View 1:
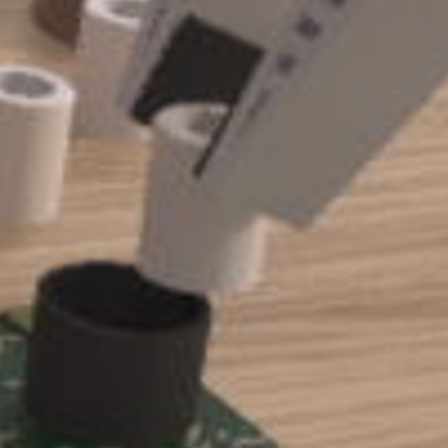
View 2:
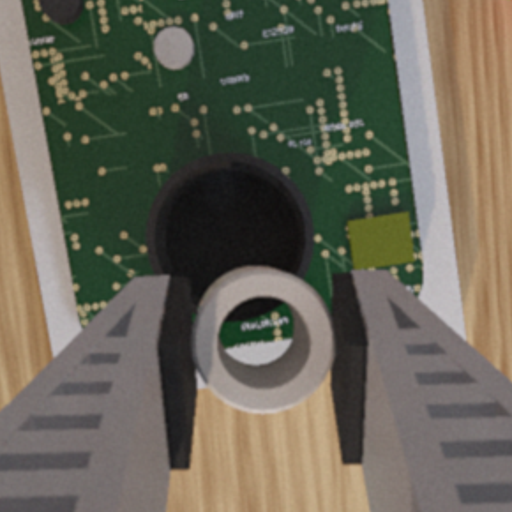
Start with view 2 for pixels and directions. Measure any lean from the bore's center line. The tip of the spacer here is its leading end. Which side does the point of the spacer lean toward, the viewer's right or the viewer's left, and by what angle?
The viewer's left, 2.3°

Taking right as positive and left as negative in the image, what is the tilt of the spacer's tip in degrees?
-2.3°

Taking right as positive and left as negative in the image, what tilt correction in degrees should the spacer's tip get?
2.3°

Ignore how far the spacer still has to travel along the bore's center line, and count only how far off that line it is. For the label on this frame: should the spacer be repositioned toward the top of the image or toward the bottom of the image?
Top

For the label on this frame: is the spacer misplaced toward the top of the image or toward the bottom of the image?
Bottom

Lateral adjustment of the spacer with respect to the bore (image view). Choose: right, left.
Left

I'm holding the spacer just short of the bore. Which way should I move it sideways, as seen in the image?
Left.

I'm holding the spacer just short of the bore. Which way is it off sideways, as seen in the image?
Right.
